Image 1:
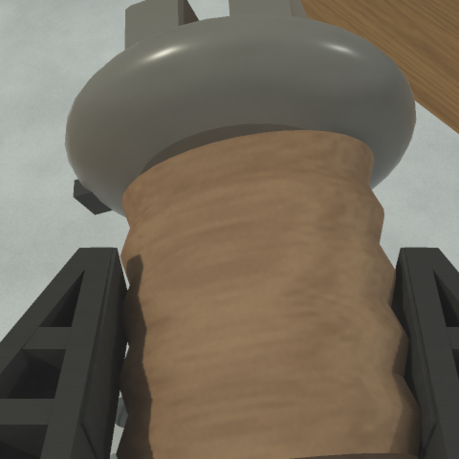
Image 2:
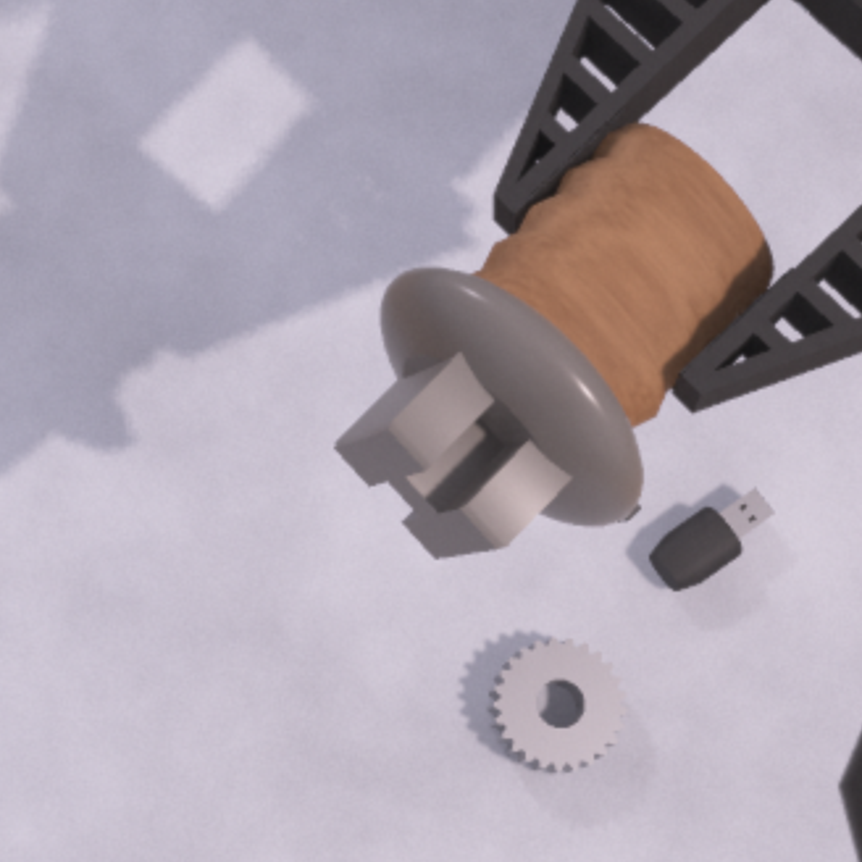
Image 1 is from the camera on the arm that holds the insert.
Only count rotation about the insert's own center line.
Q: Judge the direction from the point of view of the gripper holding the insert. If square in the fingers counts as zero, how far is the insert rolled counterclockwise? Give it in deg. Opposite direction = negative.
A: 19
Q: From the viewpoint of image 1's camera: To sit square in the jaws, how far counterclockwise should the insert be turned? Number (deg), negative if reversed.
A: -19
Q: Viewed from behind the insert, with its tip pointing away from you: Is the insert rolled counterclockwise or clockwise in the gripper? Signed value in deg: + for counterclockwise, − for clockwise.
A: 19
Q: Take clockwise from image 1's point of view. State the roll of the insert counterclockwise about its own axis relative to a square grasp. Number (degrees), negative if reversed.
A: 19
